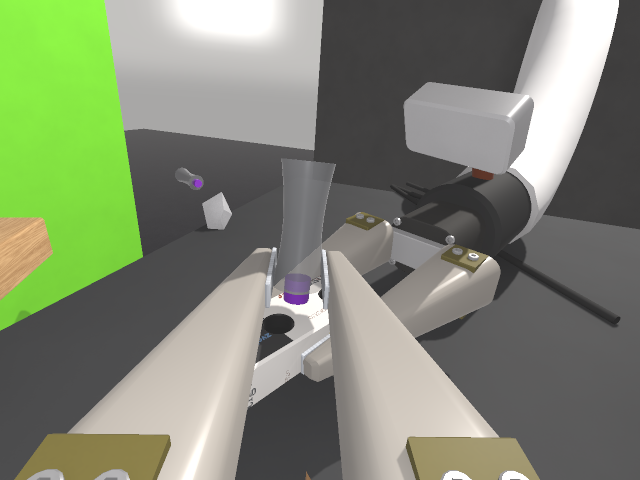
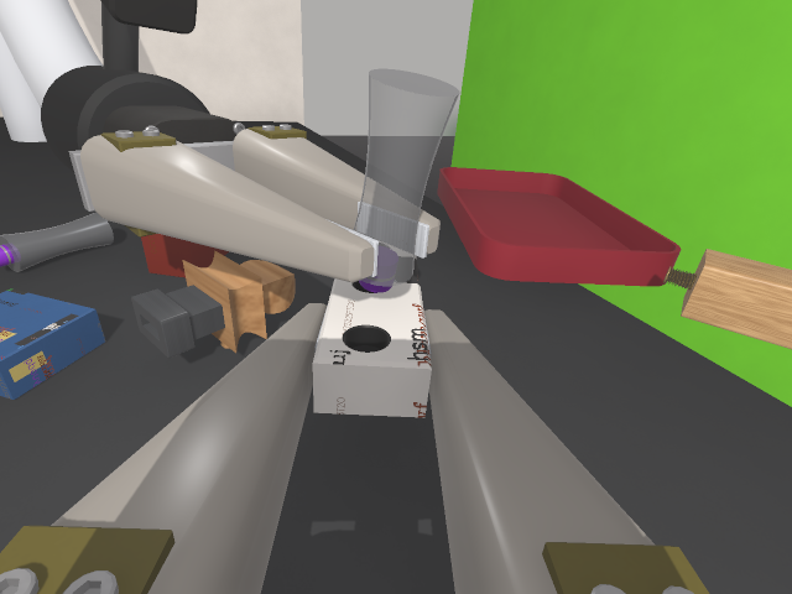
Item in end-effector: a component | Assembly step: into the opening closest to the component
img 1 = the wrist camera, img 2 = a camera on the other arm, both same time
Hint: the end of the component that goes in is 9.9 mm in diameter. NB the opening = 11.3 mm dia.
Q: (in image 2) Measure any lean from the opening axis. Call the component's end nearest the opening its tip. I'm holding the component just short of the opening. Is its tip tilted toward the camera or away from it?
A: Away from the camera.

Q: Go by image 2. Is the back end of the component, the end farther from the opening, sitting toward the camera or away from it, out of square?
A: Toward the camera

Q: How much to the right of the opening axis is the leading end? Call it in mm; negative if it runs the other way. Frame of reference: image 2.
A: +1

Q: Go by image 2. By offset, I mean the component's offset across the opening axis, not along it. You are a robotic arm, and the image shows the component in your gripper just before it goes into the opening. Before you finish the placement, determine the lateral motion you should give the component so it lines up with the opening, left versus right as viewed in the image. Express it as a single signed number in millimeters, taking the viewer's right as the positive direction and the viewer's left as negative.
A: -1 mm

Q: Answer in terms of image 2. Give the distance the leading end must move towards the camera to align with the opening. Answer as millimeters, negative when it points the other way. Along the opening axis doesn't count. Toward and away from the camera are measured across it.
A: -10

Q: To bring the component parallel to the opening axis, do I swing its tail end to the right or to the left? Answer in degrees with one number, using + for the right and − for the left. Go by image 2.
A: -6

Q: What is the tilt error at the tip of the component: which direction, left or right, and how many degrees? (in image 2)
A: Left, 6°
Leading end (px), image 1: (295, 299)
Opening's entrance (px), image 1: (278, 323)
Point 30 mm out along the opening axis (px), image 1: (279, 251)
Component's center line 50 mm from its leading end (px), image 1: (308, 169)
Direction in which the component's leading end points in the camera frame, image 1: [-0.10, 0.97, 0.22]
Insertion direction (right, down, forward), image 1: [-0.06, 0.91, 0.41]
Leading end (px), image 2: (375, 282)
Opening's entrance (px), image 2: (371, 283)
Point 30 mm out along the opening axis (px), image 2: (376, 187)
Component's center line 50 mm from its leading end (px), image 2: (411, 96)
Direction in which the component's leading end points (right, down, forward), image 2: [-0.18, 0.77, 0.61]
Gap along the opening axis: 5 mm
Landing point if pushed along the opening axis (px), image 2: (374, 299)
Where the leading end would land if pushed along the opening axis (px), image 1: (295, 311)
